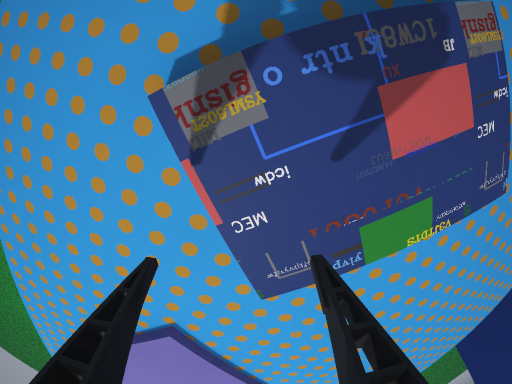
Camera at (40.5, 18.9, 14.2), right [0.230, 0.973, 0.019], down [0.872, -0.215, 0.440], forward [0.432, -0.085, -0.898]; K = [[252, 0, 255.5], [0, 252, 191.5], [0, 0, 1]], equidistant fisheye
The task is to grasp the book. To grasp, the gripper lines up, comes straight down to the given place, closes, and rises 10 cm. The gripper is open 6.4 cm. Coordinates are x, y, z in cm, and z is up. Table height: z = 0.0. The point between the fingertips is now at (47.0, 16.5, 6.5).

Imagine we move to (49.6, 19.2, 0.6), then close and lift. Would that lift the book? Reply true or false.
false

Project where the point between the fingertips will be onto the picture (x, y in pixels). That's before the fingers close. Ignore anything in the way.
(288, 221)

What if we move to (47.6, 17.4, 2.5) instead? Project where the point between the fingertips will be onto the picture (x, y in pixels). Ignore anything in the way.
(255, 217)

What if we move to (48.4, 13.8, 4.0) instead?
(193, 257)

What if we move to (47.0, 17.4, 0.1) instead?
(252, 188)

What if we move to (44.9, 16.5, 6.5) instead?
(215, 219)
